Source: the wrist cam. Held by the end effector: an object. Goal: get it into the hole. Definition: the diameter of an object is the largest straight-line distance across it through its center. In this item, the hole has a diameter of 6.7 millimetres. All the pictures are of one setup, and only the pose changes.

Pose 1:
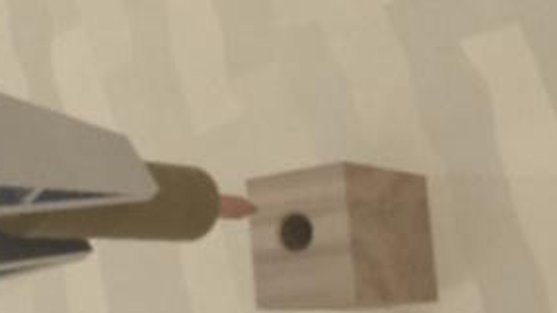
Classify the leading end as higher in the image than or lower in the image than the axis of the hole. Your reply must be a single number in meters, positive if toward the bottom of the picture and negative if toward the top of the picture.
-0.0034
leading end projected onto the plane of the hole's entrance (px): (295, 213)

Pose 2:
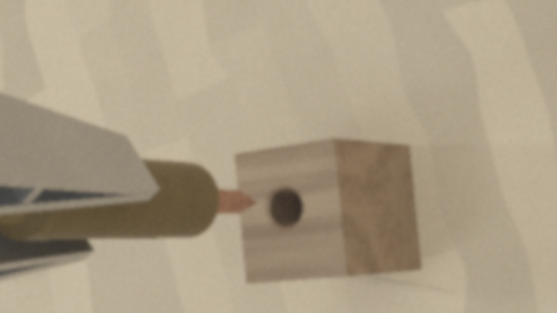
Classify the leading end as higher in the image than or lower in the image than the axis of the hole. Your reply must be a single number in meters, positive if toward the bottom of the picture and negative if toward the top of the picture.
-0.0009
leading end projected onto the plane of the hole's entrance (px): (290, 202)

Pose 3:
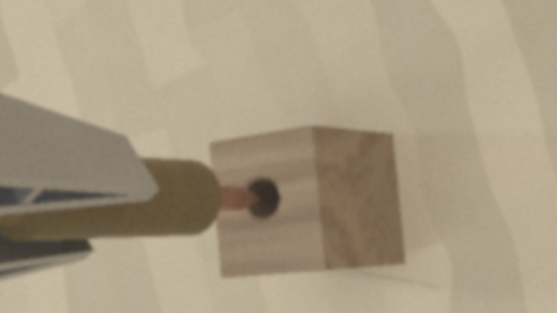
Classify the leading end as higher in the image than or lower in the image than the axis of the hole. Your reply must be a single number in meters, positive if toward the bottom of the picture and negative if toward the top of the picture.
0.0000
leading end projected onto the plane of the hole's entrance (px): (260, 198)

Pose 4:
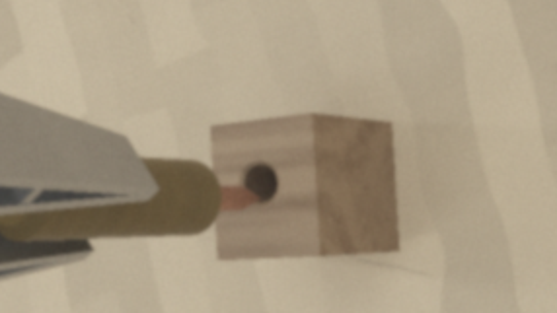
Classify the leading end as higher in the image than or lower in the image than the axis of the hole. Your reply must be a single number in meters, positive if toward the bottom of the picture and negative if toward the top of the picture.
0.0025
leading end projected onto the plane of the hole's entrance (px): (266, 198)

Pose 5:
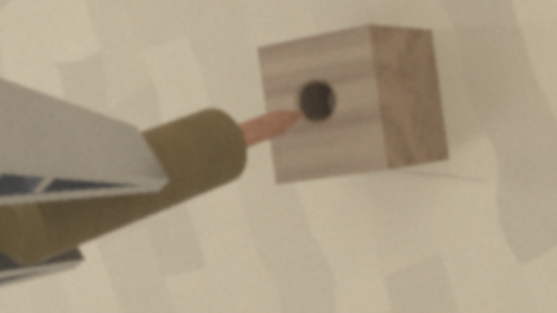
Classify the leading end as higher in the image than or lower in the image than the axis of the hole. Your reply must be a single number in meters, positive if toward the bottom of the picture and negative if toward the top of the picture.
0.0016
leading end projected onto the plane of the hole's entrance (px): (323, 111)

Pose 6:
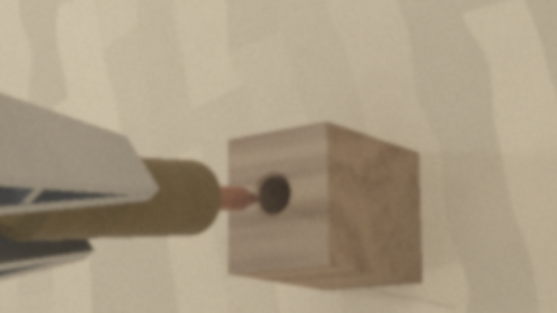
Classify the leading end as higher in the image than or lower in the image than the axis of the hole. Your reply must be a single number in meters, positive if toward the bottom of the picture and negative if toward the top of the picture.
0.0012
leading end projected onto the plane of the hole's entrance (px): (264, 200)

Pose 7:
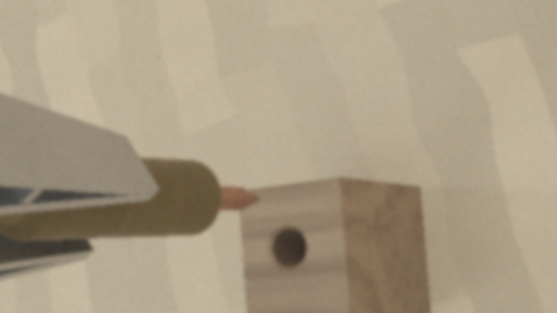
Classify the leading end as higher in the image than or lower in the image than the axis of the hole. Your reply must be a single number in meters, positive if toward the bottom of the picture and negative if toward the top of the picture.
-0.0080
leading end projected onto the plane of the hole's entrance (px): (280, 200)

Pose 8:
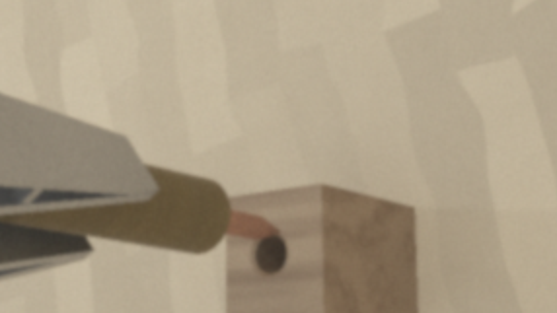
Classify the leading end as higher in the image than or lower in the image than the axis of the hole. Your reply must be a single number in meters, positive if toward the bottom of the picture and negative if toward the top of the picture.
-0.0039
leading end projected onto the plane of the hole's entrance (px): (295, 235)
